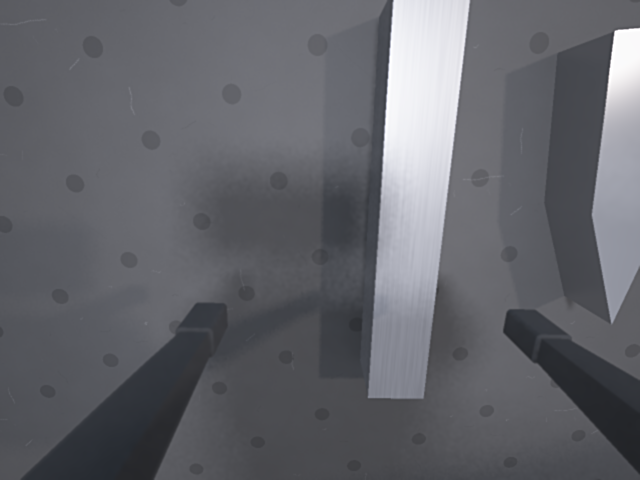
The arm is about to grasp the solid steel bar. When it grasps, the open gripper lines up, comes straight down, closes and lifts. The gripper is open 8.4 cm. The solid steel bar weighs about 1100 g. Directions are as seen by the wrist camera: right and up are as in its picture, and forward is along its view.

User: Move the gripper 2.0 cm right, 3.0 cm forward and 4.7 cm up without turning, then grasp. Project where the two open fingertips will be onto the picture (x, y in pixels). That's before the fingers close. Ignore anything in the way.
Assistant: (299, 176) and (513, 182)

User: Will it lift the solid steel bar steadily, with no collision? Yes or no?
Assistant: No

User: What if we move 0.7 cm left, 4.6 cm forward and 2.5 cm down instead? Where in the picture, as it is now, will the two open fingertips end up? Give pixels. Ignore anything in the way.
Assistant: (240, 350) and (432, 354)

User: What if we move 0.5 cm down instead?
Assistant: (227, 330) and (503, 335)

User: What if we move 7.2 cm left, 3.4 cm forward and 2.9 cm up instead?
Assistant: (70, 224) and (280, 229)
